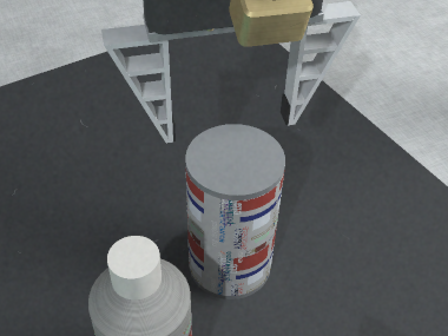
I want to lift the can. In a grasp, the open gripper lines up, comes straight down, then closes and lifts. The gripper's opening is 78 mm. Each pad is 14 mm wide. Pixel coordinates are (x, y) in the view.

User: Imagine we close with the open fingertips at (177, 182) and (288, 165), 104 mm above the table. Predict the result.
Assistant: It's held firmly, and lifts cleanly.
